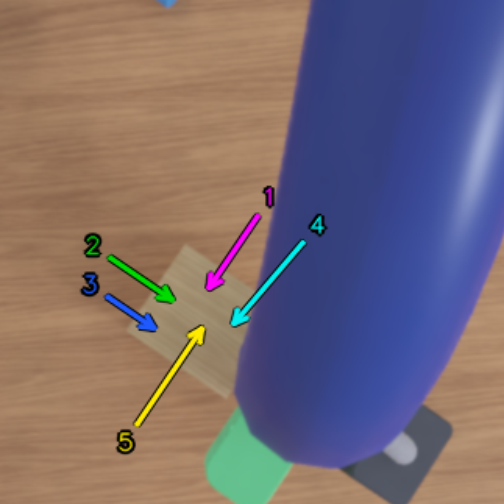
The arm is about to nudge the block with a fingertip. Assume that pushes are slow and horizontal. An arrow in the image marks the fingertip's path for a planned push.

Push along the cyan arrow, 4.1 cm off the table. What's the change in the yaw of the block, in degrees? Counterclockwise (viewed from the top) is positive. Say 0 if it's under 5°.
-14
